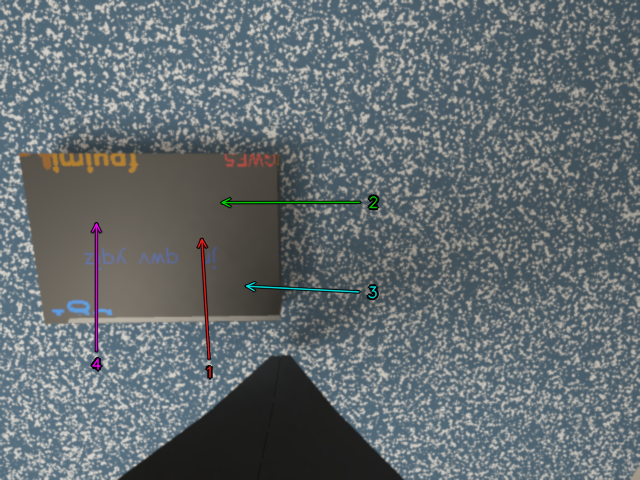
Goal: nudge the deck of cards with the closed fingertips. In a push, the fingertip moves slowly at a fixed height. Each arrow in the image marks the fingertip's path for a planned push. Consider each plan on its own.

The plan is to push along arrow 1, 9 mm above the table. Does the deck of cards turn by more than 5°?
Yes

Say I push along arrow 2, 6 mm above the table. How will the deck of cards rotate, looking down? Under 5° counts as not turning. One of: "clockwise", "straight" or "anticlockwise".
anticlockwise
